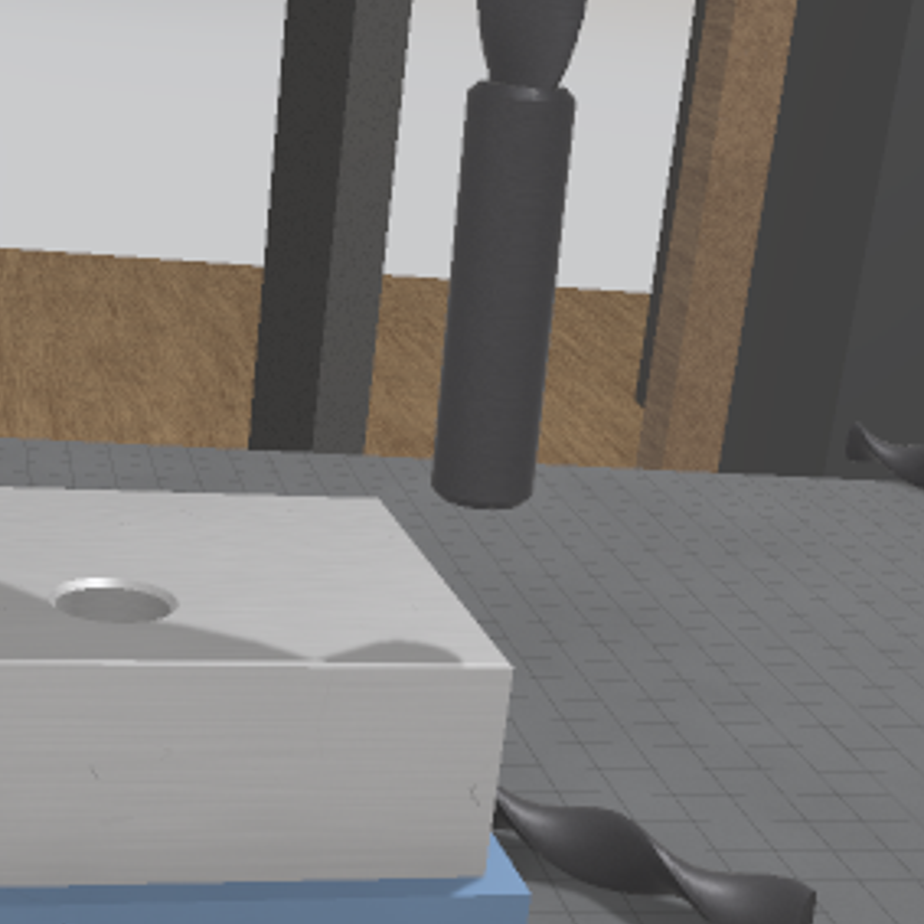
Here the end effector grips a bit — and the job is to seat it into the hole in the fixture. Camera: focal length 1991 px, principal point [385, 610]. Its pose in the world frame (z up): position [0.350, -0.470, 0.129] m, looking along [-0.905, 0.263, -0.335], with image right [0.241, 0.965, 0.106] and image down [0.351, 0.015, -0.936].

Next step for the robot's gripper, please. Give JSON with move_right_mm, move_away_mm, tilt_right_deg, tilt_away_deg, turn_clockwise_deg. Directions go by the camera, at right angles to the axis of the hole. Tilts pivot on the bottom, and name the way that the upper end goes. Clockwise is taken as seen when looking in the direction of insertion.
{"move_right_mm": -39.1, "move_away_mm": 2.8, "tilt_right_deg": 1, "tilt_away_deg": -1, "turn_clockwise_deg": 0}
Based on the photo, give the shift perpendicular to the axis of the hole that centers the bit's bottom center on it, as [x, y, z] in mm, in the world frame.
[-11.7, -37.4, 0.0]
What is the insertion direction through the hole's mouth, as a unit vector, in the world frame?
[0.00, 0.00, -1.00]
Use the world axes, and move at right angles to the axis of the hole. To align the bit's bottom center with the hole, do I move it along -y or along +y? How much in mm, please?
-y, 37 mm
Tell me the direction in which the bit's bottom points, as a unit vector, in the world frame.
[0.02, 0.02, -1.00]
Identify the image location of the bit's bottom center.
[480, 498]
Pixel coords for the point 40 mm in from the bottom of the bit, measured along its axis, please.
[519, 121]
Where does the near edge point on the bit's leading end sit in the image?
[483, 509]
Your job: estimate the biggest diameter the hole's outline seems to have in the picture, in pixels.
116 px
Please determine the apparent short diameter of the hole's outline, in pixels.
39 px
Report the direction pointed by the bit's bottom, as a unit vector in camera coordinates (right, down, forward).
[-0.08, 0.94, 0.32]
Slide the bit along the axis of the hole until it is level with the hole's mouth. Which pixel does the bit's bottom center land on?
[462, 642]
